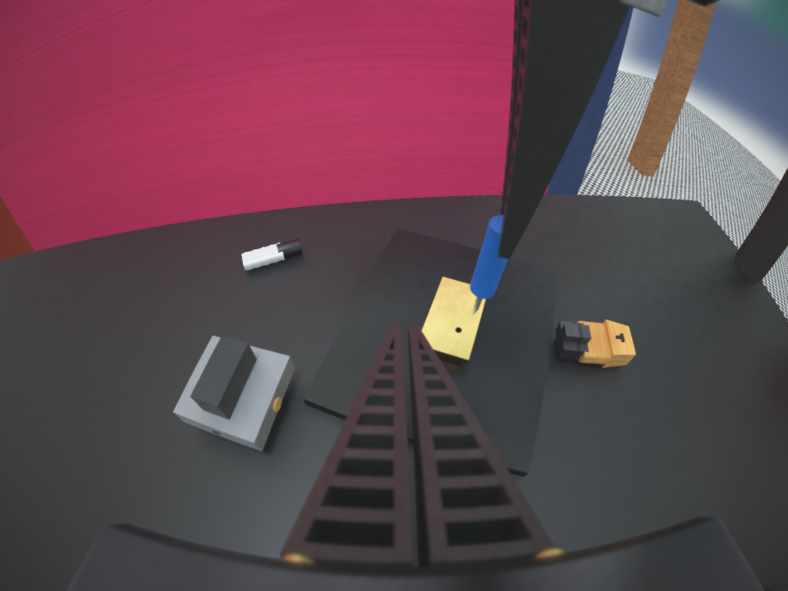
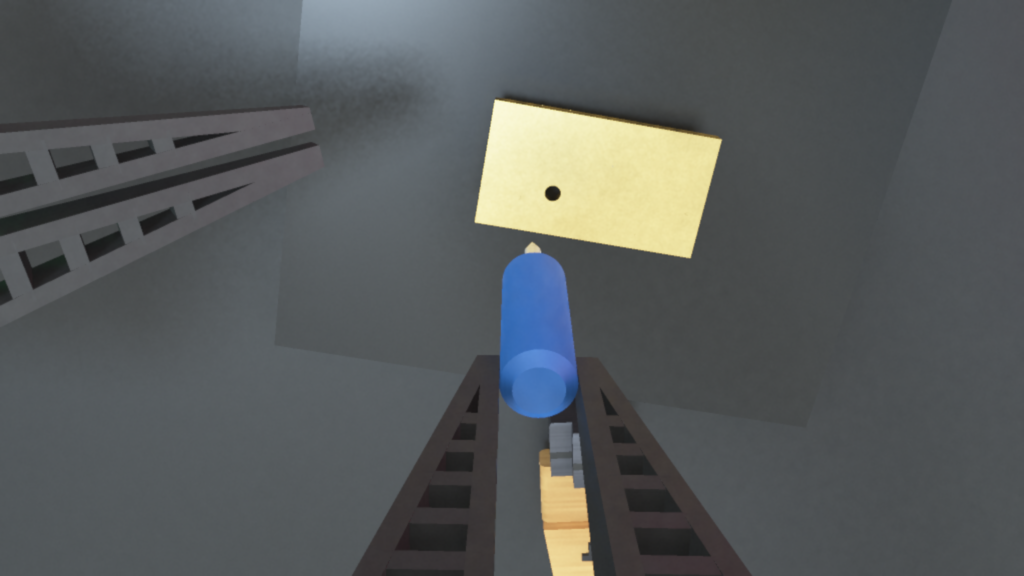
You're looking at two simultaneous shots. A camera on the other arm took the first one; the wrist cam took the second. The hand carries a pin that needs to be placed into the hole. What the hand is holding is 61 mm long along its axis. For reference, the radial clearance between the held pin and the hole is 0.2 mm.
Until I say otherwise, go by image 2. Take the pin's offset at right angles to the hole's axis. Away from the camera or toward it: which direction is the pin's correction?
Toward the camera.

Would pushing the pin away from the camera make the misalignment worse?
Yes

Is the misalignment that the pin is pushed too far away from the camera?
Yes

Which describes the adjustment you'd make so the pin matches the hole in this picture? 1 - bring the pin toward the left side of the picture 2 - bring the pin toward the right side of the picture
2

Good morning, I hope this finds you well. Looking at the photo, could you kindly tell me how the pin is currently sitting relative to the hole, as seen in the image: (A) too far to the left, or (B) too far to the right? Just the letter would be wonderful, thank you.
A

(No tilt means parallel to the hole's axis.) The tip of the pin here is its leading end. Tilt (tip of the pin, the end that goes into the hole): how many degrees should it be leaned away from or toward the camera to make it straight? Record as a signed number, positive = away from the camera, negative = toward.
3°

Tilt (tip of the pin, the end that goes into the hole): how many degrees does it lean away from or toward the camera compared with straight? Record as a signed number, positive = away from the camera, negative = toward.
-3°
